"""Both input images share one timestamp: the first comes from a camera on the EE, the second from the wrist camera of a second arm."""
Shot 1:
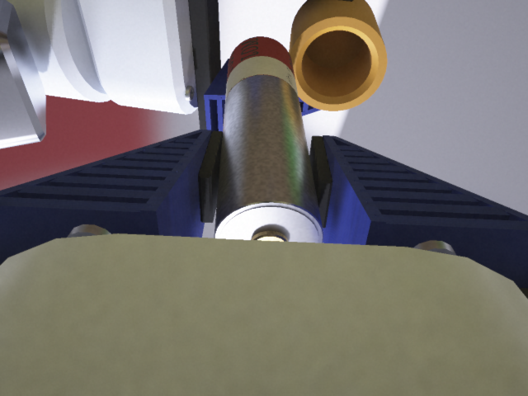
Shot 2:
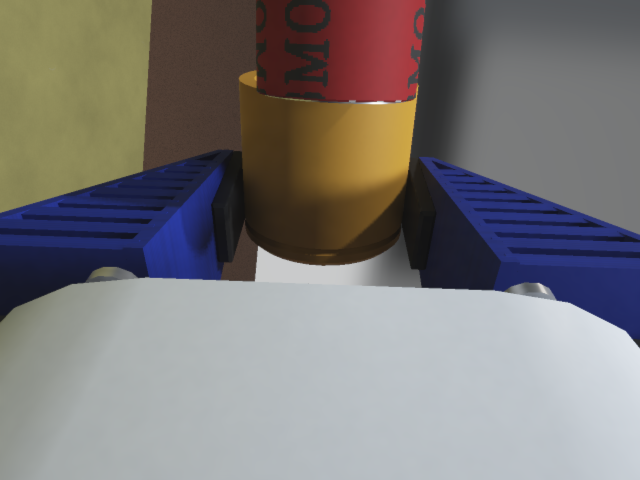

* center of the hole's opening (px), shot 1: (336, 67)
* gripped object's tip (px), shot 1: (260, 68)
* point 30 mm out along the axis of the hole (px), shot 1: (342, 125)
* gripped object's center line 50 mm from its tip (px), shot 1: (266, 183)
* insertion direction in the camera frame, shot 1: [0.08, -0.68, 0.73]
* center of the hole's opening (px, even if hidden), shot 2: (328, 79)
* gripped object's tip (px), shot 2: (335, 96)
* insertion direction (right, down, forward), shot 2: [-0.03, 0.89, 0.46]
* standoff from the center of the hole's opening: 1 mm
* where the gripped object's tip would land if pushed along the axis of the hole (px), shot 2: (335, 109)
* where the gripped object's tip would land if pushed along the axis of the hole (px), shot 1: (260, 65)
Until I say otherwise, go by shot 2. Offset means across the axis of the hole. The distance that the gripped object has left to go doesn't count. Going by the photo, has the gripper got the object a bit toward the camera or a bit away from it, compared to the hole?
A bit toward the camera, 22 mm.
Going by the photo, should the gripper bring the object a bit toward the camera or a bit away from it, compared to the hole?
A bit away from the camera, 22 mm.
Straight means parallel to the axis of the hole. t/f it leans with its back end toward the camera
false
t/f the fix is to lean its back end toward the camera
true
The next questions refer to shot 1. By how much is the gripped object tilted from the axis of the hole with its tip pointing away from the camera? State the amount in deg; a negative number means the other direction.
-1
